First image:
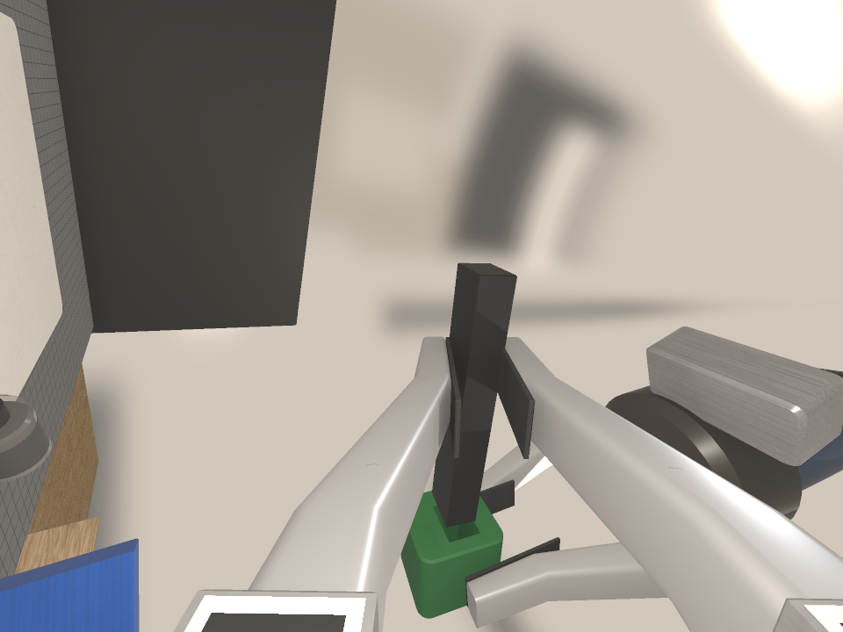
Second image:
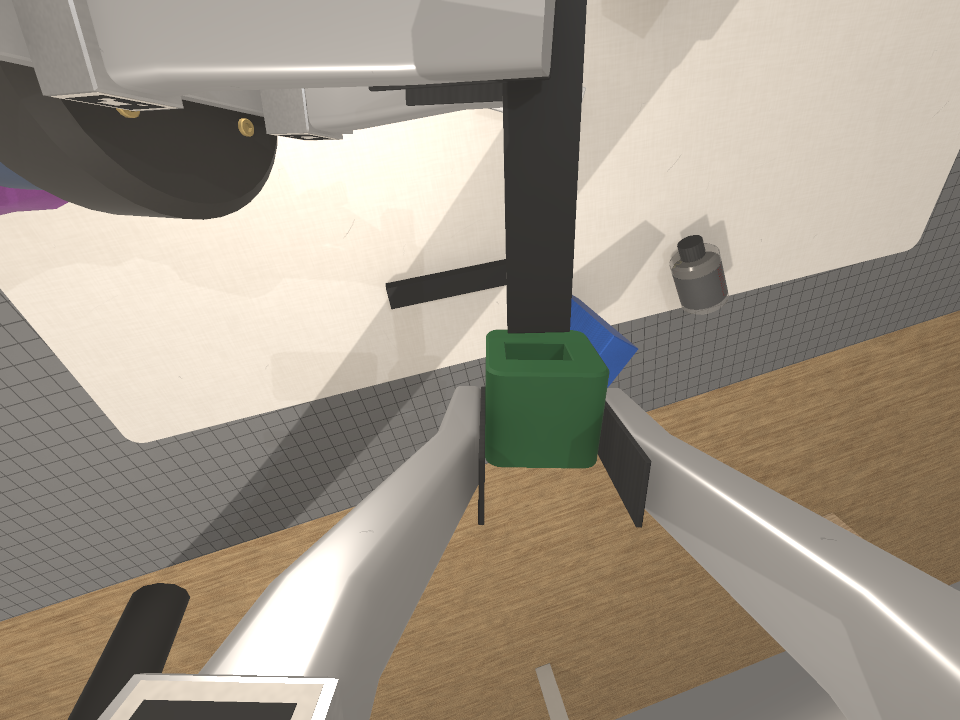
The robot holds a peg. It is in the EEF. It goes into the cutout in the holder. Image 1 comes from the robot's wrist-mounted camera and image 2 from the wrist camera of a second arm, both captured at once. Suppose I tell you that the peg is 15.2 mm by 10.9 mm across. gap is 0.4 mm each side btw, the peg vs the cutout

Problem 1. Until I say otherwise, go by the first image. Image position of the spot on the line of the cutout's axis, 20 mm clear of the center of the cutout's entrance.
[458, 474]

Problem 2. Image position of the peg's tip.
[452, 506]

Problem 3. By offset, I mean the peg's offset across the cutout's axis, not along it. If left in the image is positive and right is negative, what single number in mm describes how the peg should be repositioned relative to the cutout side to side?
-1.4 mm

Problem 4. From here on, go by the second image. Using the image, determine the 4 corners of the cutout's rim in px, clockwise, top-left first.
[505, 342], [564, 342], [572, 359], [507, 359]

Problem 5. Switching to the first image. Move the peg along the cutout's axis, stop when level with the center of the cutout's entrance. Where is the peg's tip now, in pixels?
[451, 520]

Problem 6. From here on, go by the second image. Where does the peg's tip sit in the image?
[536, 325]

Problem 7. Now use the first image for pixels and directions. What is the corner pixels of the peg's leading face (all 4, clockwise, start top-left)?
[431, 492], [458, 487], [475, 521], [445, 528]

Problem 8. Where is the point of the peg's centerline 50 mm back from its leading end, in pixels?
[469, 386]

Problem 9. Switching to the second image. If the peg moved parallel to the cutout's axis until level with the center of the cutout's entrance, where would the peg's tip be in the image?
[535, 348]

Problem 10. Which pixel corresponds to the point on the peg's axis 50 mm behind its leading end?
[539, 95]

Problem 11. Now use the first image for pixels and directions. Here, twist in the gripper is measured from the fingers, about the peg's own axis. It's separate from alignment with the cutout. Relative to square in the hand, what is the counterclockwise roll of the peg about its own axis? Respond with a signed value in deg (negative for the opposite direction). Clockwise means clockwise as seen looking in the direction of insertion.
17

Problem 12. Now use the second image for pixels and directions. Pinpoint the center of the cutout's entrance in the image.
[537, 350]

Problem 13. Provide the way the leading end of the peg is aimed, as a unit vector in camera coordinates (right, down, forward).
[0.05, 0.90, 0.43]

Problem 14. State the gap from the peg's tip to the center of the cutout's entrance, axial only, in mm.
6.2 mm

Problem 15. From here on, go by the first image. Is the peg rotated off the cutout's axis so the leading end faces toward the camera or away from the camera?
away

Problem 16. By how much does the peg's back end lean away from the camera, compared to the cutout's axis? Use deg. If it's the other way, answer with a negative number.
-2

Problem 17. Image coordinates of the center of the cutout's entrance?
[455, 518]

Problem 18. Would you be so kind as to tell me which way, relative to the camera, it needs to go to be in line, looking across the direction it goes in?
Away from the camera

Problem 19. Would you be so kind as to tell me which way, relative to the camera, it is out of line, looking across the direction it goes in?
Toward the camera

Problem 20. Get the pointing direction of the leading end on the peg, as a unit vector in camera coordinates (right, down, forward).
[-0.08, 0.94, 0.33]

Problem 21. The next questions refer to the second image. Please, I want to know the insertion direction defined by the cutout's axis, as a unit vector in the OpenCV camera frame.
[-0.01, 0.92, 0.39]

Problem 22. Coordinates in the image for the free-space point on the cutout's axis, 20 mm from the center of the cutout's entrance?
[542, 272]

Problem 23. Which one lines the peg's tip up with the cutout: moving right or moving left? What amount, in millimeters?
right, 0.5 mm

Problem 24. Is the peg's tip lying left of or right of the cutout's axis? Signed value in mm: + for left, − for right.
0.5
